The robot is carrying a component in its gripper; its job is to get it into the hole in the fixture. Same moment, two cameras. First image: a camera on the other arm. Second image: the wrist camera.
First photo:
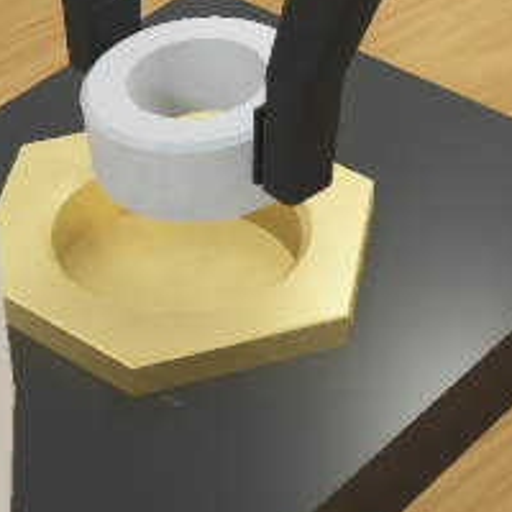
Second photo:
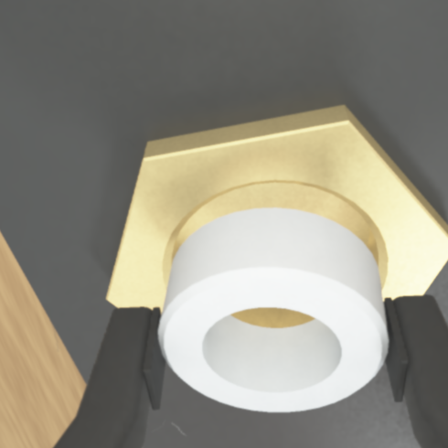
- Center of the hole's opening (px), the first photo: (176, 224)
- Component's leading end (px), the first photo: (206, 151)
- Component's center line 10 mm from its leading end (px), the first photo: (199, 101)
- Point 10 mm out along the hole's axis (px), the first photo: (175, 177)
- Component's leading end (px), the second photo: (273, 287)
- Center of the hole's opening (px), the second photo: (274, 274)
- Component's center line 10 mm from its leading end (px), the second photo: (272, 330)
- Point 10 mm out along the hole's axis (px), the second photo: (276, 309)
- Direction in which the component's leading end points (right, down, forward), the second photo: [0.08, -0.69, 0.72]
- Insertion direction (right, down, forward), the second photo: [0.02, -0.62, 0.78]
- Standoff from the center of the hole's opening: 0.012 m
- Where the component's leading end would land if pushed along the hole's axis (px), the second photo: (271, 248)
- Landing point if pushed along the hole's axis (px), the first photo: (206, 206)

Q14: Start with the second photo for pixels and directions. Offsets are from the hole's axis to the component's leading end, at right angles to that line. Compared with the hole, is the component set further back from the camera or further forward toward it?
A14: Further forward

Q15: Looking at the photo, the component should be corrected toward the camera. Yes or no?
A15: No

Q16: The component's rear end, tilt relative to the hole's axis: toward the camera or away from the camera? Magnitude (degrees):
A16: Away, 4°

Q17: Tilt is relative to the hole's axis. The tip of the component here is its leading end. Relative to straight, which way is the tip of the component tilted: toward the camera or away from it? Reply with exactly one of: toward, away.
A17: toward

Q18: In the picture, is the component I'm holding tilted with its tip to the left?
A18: No

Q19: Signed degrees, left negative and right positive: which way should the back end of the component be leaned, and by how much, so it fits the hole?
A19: +4°

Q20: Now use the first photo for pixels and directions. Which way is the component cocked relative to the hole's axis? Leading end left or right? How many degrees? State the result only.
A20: Right, 6°

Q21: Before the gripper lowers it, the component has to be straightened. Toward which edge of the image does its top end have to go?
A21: Right

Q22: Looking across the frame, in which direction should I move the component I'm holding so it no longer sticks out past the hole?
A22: To the left.
